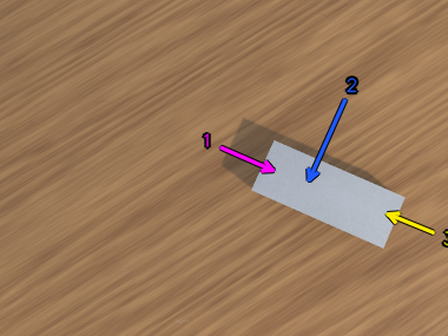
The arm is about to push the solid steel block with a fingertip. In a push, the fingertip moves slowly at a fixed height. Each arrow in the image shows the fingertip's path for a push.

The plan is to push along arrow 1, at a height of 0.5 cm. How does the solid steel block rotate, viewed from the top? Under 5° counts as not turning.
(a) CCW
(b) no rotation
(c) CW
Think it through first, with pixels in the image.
The push goes from (221, 147) to (272, 170).
In the image, it goes mostly right.
The center of mass is at (328, 194).
The push's line passes through the center of mass.
Pushing right, through the center of mass, slides it with almost no turn.
Answer: b
